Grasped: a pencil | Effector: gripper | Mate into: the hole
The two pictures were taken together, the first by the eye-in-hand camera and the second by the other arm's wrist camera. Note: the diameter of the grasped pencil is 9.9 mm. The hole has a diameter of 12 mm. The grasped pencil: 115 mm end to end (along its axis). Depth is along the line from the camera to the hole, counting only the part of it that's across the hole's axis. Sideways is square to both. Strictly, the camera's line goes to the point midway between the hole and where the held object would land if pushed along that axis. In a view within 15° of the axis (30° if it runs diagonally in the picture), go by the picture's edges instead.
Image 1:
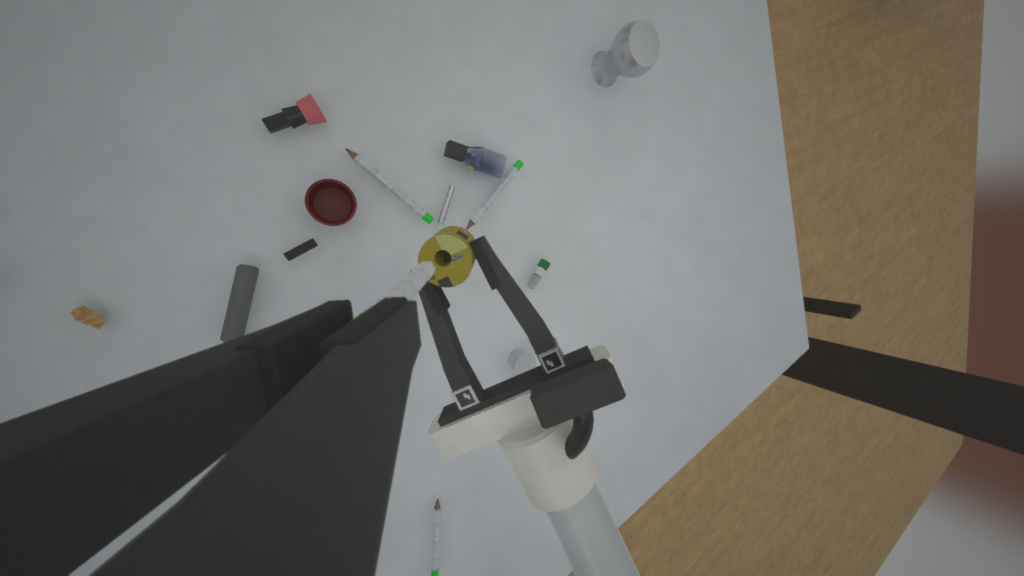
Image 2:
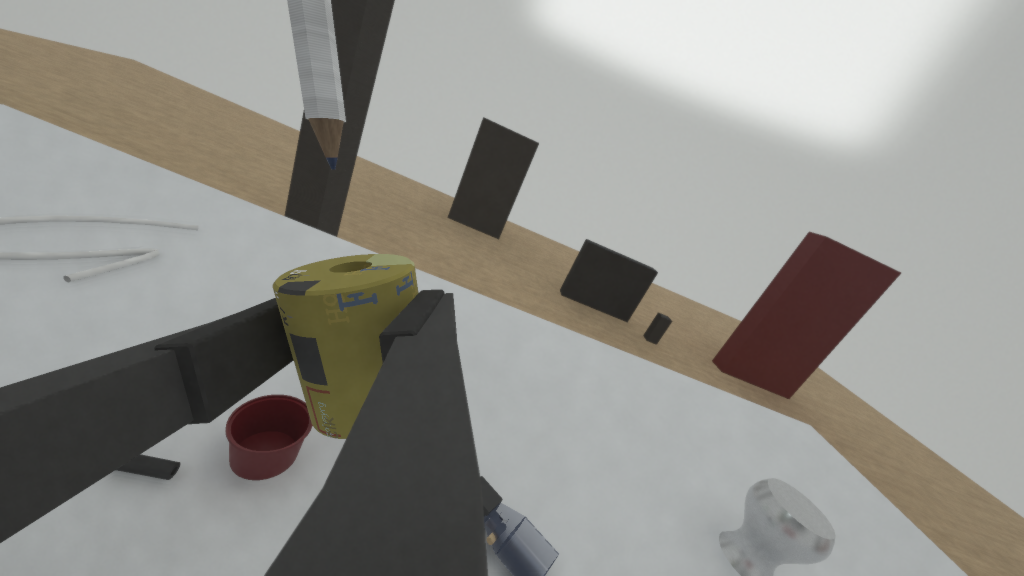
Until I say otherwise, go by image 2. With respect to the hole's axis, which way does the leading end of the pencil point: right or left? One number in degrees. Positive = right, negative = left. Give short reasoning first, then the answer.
Leading end at [333, 169]
30 mm back along its center line: [316, 47]
If it were straight, that would be at [308, 46]
The difference has a component of 7.7 px right
At about 4.42 px/mm, that's 7.7 / 4.42 = 1.7 mm
Its tail end leans asin(1.7 / 30) = 3° that way, so its leading end points left
Answer: -3

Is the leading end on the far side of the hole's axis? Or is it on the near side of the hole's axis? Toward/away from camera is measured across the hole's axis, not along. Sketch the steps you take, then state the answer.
Image 2: leading end at [333, 169], hole at [351, 266]
Image 1: leading end at [431, 264], hole at [442, 258]
Let g be the gap along the axis, d the offset away from image 2's camera, and s the offset to the right in image 2
s ≈ 0.5 mm
In image 2 it looks 27.9 mm out along the axis: 0.97 g + 0.24 d = 27.9
In image 1 it looks -3.1 mm across the axis (right is positive): -1.0 d + 0.02 s = -3.1
Solving: g = 28.0 mm, d = 3.1 mm
Answer: Far side

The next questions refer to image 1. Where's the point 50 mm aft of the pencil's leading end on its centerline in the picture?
[411, 284]

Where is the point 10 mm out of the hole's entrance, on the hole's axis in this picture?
[440, 261]

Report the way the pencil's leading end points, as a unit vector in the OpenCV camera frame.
[-0.05, -0.24, 0.97]

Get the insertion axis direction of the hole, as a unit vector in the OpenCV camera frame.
[-0.02, -0.29, 0.96]

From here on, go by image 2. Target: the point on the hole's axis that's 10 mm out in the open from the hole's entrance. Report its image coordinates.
[344, 233]

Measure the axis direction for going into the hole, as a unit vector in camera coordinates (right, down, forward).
[0.04, 0.94, 0.33]

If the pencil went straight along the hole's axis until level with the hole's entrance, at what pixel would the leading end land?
[352, 264]

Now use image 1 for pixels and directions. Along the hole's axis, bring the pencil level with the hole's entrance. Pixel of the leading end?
[439, 255]

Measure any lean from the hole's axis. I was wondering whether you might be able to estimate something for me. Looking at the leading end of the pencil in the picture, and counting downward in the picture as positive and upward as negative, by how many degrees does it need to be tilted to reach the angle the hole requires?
-3°

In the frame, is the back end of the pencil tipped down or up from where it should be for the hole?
up
